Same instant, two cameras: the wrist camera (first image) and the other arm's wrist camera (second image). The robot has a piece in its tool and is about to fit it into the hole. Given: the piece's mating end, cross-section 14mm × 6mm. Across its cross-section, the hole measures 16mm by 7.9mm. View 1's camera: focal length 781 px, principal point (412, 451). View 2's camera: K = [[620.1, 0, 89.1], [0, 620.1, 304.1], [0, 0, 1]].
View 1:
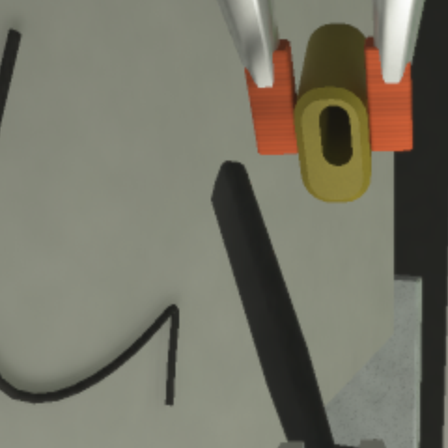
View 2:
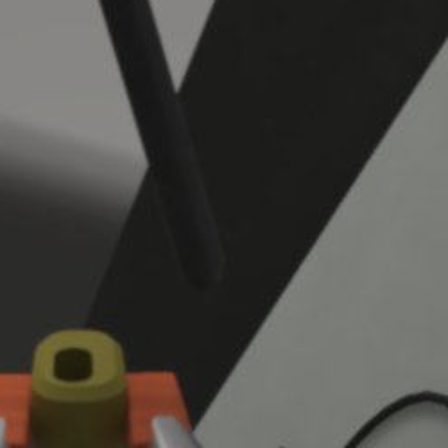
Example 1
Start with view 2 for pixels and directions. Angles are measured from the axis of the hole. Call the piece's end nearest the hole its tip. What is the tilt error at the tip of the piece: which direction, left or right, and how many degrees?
Right, 19°

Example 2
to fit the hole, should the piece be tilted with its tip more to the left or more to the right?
left

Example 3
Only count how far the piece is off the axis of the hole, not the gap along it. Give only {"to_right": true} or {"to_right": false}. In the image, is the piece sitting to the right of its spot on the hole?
{"to_right": true}

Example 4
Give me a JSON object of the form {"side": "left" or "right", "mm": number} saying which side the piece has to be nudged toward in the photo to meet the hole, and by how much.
{"side": "left", "mm": 26.3}

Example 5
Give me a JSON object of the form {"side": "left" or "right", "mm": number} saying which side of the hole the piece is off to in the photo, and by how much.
{"side": "right", "mm": 26.3}

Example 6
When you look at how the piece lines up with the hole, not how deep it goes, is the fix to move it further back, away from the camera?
No

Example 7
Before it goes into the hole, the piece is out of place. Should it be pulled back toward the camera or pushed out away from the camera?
Pulled back

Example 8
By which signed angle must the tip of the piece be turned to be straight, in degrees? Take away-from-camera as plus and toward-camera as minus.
+12°

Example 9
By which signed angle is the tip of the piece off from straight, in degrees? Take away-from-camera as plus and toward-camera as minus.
-12°

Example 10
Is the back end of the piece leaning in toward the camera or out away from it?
away
